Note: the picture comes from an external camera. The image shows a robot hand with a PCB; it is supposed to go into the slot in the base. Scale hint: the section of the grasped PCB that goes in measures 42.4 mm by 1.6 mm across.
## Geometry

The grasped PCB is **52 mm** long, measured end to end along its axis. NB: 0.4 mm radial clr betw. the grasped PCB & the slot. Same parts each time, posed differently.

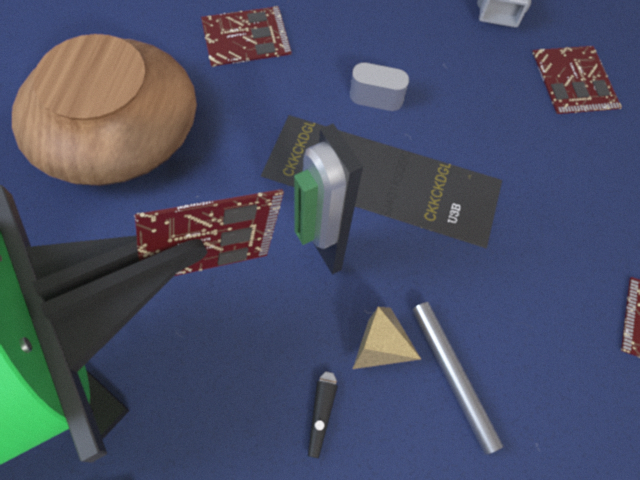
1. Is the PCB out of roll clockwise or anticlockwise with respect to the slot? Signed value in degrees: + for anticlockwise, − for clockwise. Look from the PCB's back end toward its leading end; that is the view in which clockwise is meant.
5
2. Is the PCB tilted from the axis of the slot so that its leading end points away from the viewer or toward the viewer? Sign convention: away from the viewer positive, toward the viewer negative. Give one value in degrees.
9
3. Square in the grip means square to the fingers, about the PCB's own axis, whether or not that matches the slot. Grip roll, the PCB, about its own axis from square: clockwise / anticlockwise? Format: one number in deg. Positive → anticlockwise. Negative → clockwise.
4
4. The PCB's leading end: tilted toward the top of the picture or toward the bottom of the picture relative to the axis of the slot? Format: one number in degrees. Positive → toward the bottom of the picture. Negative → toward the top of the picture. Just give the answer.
13
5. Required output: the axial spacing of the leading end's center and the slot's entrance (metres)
0.014

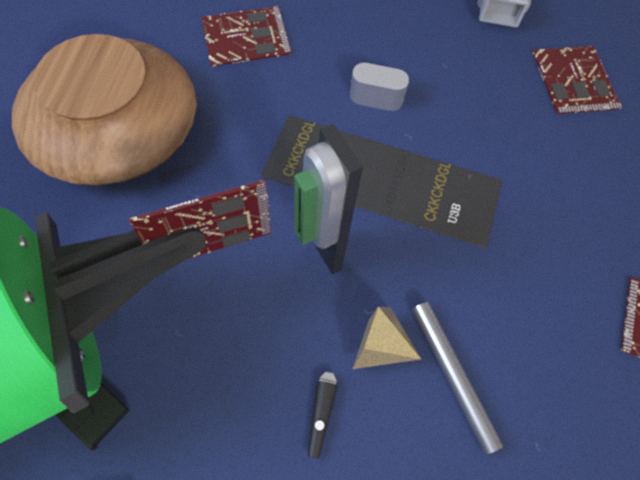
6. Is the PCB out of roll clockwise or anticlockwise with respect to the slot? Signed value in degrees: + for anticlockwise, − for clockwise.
1
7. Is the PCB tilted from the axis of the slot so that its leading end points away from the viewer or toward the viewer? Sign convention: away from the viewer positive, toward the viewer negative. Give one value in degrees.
-4
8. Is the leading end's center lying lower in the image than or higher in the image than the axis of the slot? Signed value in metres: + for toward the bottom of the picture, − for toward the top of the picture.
-0.007
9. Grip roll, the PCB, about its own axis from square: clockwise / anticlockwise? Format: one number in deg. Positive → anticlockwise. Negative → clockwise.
-23
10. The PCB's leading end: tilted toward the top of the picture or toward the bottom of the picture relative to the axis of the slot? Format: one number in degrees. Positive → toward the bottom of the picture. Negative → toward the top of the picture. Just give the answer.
8
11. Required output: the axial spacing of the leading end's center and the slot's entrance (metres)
0.011

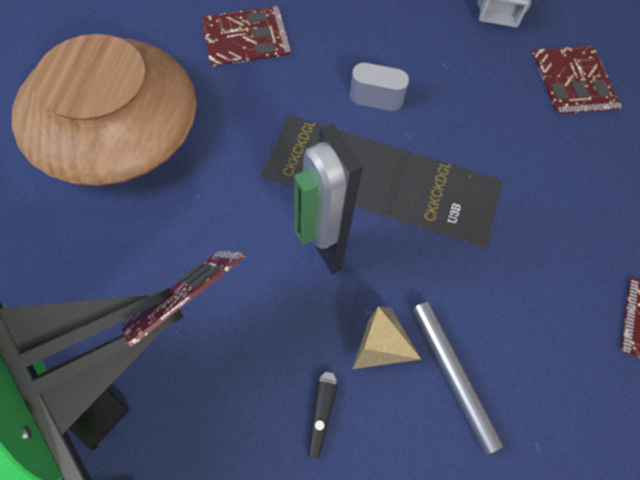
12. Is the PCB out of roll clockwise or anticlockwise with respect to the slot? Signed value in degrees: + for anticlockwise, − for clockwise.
-32
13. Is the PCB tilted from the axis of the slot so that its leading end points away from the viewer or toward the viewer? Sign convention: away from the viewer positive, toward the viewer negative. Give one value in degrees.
6
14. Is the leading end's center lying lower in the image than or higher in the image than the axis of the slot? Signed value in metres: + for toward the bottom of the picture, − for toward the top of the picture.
0.003
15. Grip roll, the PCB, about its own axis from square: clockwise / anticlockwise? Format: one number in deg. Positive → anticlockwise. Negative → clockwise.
-6
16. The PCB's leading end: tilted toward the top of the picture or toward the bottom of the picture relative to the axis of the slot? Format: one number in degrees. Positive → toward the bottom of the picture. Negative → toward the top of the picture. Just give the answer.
-12
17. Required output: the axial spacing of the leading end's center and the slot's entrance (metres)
0.033

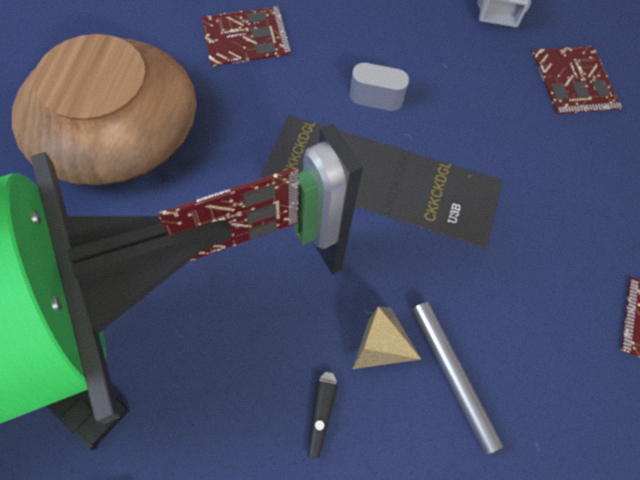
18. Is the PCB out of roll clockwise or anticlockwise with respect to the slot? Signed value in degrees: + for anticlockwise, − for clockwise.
0
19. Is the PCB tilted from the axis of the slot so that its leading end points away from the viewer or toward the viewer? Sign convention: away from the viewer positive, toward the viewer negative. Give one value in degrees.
-2
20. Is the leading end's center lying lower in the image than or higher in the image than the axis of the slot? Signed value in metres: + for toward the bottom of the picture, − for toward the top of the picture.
-0.006
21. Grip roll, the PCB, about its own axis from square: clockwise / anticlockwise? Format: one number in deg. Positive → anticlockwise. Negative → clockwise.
0
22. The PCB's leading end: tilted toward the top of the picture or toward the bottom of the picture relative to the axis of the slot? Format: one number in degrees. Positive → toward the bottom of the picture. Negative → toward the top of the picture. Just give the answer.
6
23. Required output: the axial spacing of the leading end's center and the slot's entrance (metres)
0.001

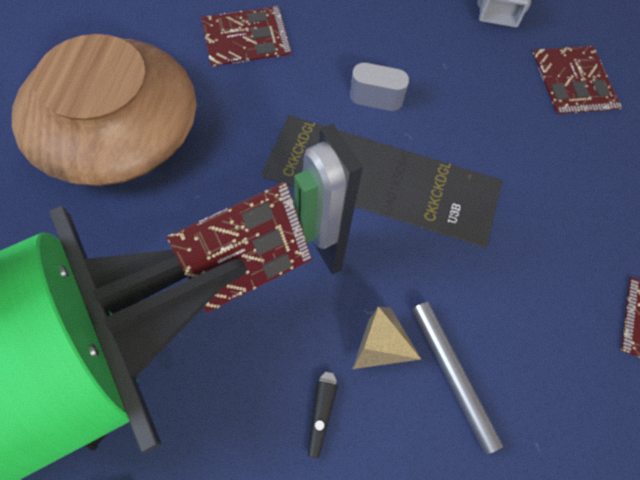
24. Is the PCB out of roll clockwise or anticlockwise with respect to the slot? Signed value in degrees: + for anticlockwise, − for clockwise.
30
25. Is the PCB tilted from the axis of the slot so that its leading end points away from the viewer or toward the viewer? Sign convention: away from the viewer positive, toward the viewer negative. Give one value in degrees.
-2
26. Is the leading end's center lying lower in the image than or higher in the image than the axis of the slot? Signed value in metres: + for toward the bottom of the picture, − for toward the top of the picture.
0.004
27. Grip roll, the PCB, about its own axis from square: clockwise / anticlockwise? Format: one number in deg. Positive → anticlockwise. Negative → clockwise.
30
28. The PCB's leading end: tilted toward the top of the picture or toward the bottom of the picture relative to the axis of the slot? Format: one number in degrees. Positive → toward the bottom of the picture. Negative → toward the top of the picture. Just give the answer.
0
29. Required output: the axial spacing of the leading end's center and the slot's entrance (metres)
0.001

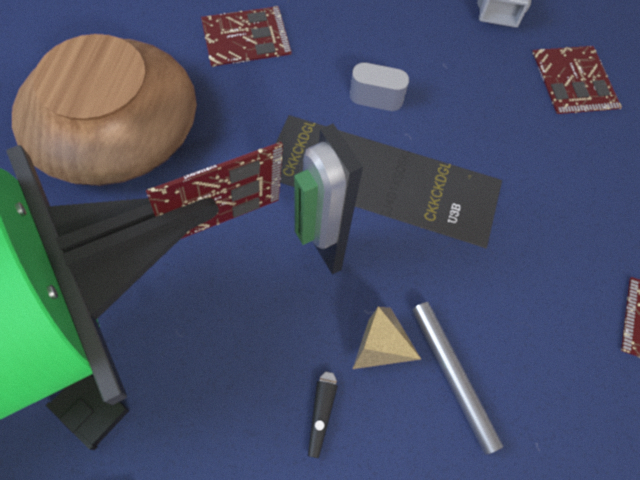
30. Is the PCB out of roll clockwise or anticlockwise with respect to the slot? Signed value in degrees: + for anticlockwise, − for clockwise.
-2
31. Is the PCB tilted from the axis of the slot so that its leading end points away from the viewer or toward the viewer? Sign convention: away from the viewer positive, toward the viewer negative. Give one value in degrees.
2
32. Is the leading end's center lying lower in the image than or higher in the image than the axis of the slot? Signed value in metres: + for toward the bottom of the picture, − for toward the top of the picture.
-0.018
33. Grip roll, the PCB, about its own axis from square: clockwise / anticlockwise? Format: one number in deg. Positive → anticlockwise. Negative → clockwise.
0
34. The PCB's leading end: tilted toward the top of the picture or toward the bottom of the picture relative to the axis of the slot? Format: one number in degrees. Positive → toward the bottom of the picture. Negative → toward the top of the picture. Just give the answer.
3
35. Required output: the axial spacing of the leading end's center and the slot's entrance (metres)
0.002

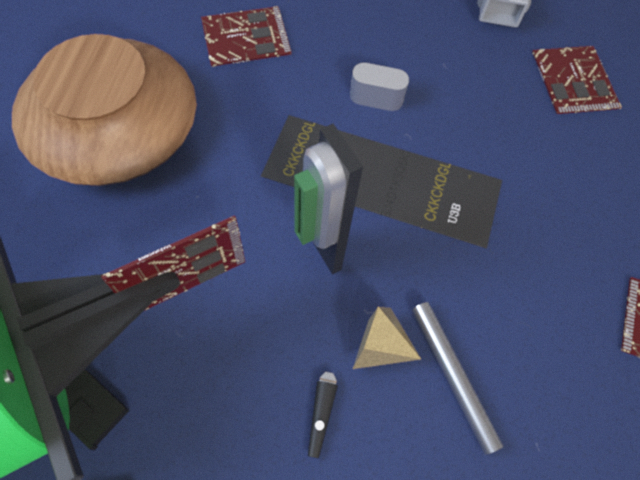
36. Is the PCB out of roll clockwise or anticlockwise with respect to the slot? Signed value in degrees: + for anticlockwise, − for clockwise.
0
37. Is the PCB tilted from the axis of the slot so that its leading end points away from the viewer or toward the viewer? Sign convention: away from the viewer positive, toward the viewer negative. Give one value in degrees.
0
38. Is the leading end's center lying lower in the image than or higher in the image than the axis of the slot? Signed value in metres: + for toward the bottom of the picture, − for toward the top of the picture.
0.000
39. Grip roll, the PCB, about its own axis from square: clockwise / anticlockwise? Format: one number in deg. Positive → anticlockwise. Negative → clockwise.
0
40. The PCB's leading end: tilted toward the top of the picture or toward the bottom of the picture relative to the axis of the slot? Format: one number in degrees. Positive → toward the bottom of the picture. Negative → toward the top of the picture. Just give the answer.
0
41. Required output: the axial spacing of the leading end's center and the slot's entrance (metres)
0.027

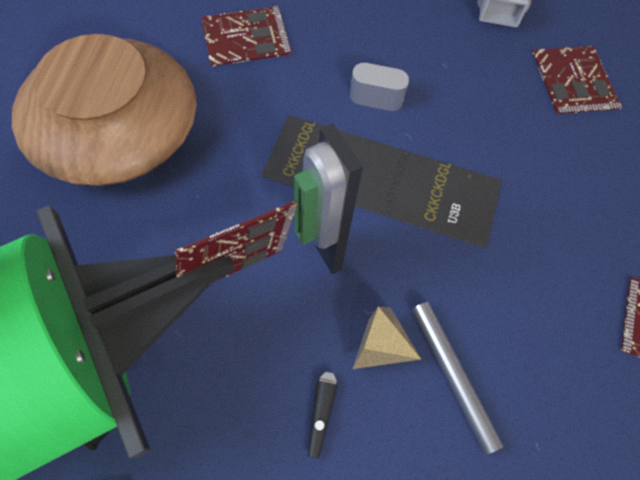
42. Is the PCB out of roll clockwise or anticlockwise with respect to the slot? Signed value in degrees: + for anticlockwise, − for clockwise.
-2
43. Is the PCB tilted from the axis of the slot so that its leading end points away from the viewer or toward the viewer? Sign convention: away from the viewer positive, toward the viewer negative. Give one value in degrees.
10
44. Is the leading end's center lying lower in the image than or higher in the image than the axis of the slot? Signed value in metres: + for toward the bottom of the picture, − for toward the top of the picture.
0.004
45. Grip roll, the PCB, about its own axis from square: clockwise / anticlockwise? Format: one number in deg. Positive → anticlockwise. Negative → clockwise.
0
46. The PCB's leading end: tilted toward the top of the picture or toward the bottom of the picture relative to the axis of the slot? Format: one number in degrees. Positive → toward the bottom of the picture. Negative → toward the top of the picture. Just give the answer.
2
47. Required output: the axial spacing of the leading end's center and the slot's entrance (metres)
0.005
